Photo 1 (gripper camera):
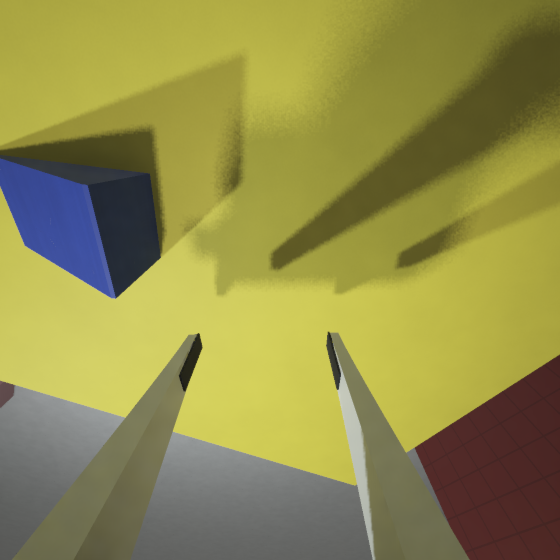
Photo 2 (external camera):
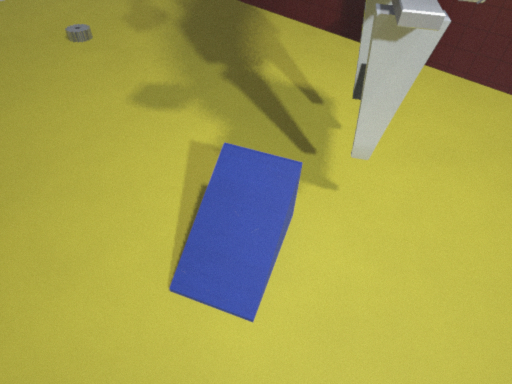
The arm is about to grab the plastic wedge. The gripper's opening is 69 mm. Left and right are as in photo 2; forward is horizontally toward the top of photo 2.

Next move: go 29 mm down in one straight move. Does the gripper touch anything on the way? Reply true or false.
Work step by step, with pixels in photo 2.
Path of the gripper's tip: (359, 124) to (349, 156)
Height above the table: 36 mm to 7 mm
Nothing is in the way.
Answer: false
